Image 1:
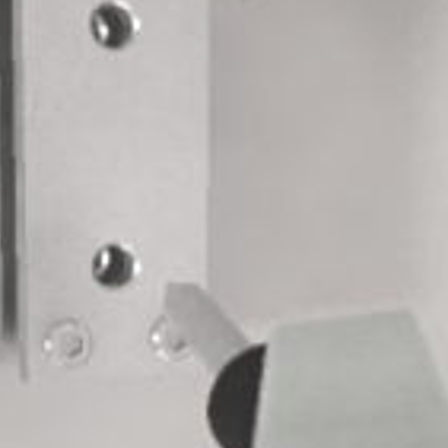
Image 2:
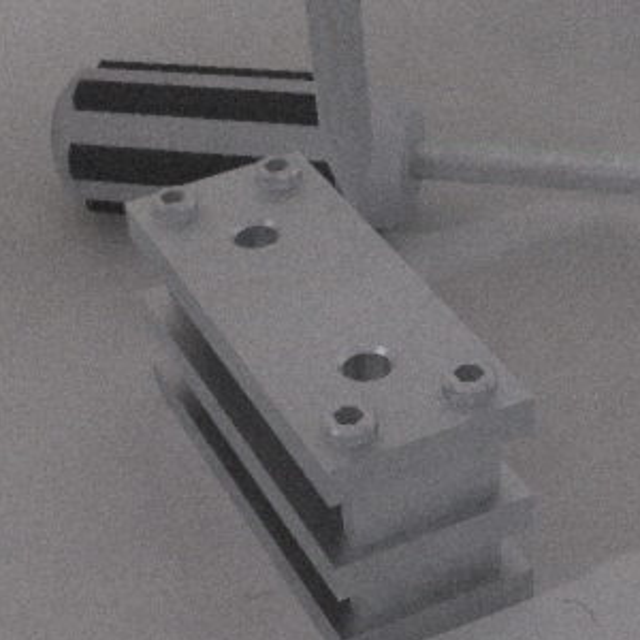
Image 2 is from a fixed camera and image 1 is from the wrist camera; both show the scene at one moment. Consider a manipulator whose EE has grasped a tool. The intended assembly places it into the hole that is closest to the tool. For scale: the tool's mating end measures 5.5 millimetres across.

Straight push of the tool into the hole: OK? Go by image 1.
Not yet. Swing the tool's tail end 11 degrees up in the image and 3 degrees away from the camera, pivoting on its leading end. Then guide it straight in.
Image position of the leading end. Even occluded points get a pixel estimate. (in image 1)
(169, 285)
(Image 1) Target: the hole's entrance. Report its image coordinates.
(115, 267)
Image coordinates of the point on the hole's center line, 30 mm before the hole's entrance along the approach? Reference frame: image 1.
(194, 292)
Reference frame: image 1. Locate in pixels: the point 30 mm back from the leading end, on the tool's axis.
(238, 366)
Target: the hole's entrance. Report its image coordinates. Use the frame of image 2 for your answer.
(366, 363)
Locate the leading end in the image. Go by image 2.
(354, 206)
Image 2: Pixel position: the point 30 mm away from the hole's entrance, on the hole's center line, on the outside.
(350, 139)
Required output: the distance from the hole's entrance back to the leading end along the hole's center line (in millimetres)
21.7 mm
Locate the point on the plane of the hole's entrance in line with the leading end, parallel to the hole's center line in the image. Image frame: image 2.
(366, 363)
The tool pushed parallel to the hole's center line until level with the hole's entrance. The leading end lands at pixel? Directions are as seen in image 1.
(115, 268)
